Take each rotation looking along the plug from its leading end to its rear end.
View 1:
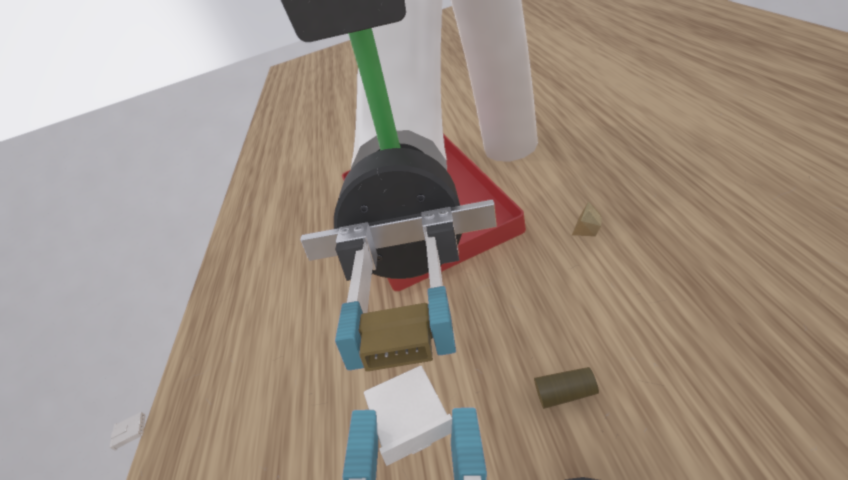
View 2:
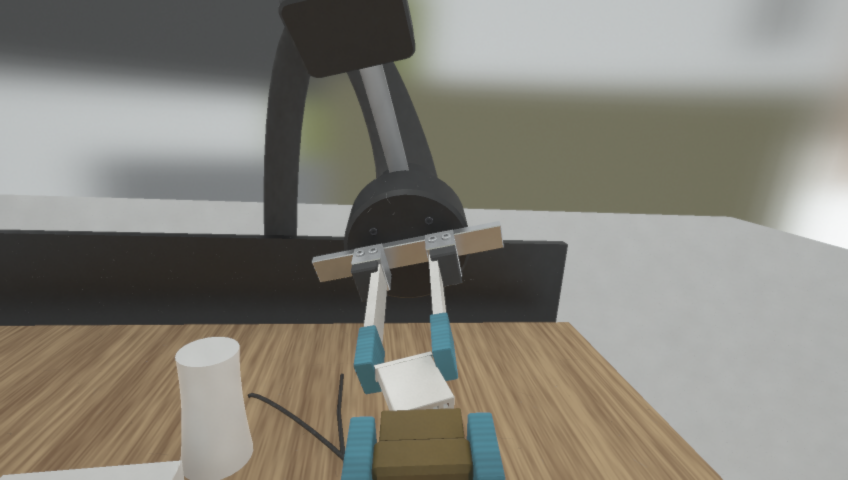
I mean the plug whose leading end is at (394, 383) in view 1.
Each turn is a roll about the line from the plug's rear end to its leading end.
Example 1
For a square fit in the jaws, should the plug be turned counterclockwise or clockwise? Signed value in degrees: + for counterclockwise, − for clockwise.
13
